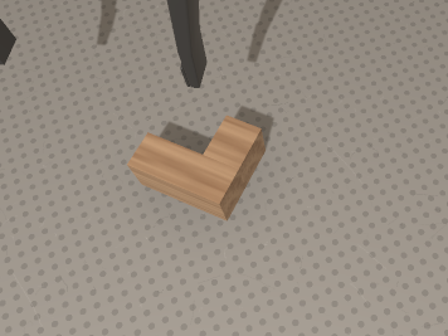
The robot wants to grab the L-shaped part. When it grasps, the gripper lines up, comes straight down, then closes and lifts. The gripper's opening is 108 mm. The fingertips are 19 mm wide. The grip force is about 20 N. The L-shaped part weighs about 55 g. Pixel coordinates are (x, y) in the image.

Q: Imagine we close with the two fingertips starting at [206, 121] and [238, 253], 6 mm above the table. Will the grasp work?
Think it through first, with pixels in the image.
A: Way in: clear.
The fingers overlap it by 25 mm from their tips.
Width at the pads: 55 mm
Once gripped, the pads press on it about 20° from head-on.
Weight: about 55 g
Center of mass: [203, 169], 13 mm horizontally from the middle of where it's gripped
The pads can hold that.
Answer: Yes
